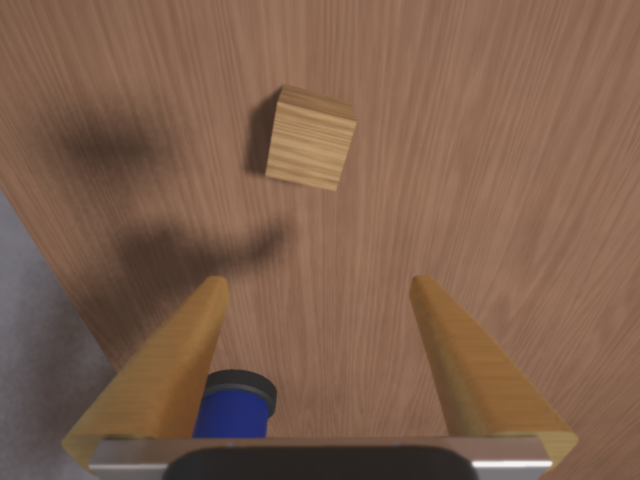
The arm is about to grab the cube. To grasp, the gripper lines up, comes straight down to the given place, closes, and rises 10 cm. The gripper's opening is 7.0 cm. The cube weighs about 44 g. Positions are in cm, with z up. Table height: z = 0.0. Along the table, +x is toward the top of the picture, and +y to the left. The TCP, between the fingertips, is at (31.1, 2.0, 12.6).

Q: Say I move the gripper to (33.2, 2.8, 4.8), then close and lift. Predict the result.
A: The fingers miss it, and close on air.
